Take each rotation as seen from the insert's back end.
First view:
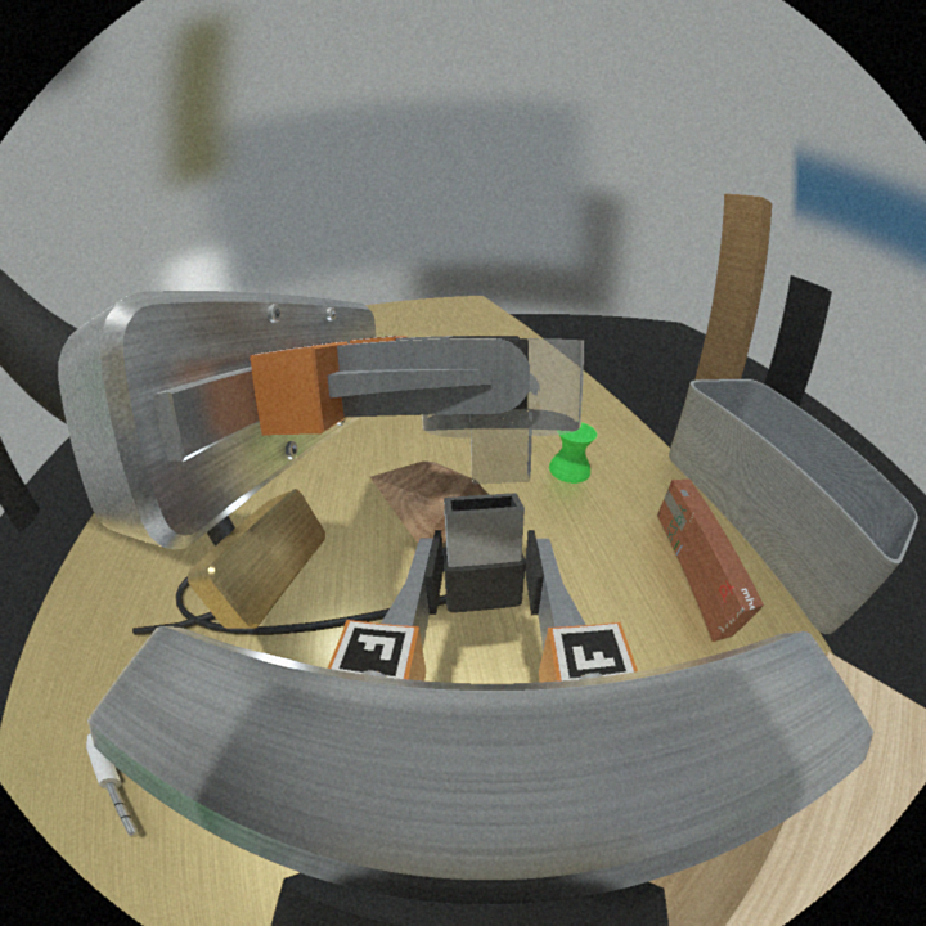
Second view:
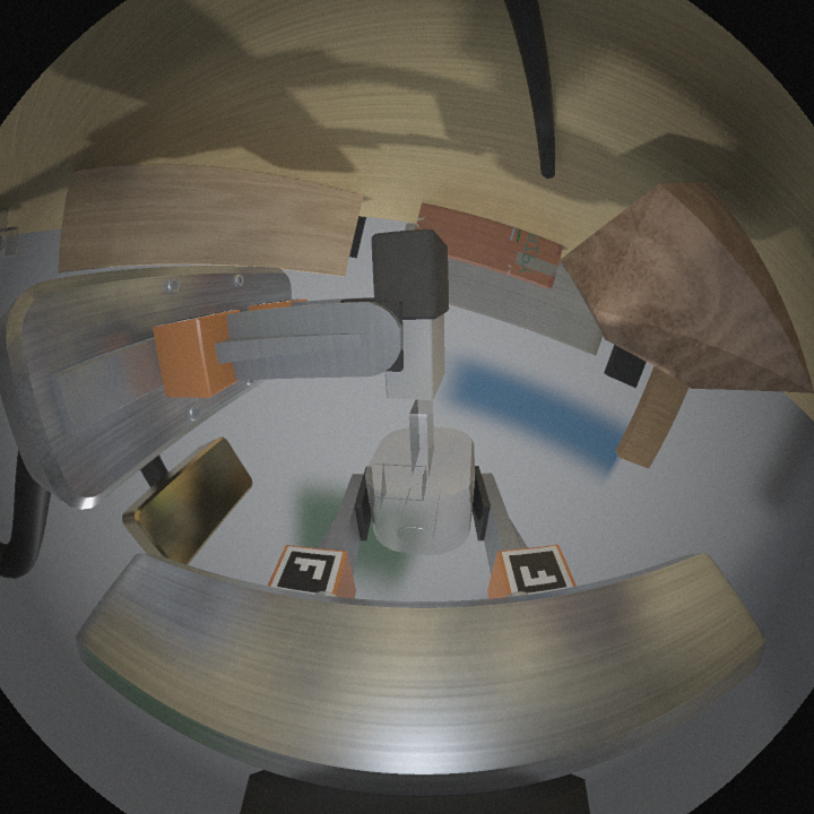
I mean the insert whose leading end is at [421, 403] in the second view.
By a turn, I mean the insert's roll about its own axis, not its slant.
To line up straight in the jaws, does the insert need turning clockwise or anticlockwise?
clockwise
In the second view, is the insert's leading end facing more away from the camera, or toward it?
toward
